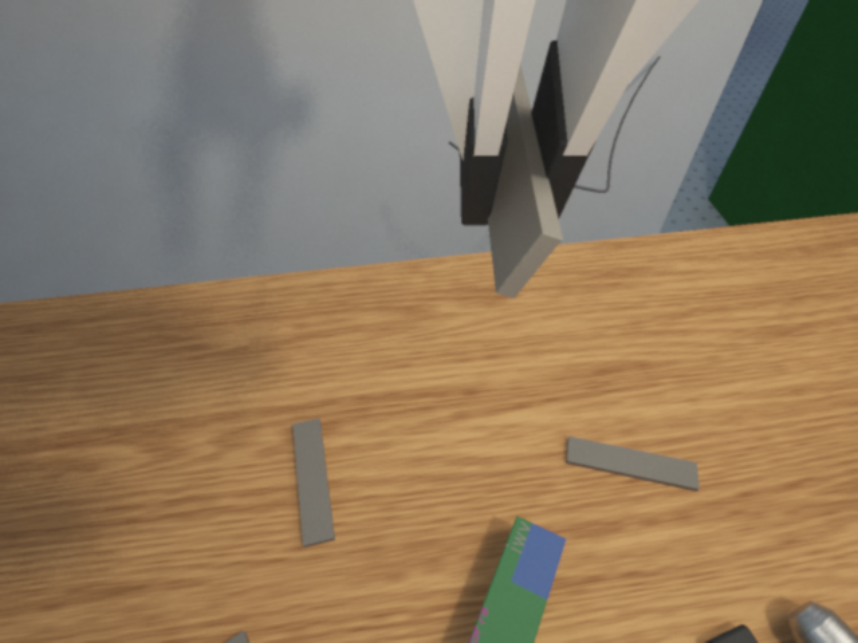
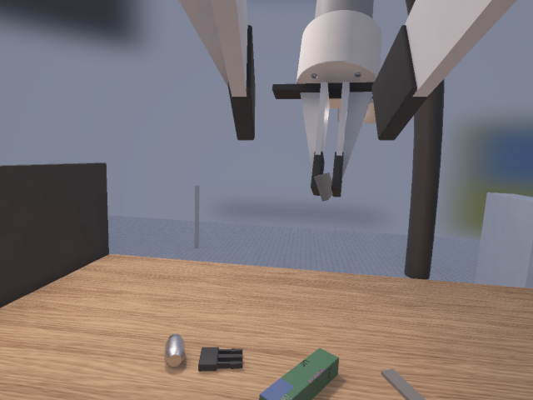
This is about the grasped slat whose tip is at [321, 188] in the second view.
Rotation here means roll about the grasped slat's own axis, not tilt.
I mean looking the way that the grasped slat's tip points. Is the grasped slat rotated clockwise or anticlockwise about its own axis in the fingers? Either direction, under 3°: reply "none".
Clockwise

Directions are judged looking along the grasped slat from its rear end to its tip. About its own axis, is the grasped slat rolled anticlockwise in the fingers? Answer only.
No

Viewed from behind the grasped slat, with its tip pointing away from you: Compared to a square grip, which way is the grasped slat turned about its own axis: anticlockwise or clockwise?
Clockwise

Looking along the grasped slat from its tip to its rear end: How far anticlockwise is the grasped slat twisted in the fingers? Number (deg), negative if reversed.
22
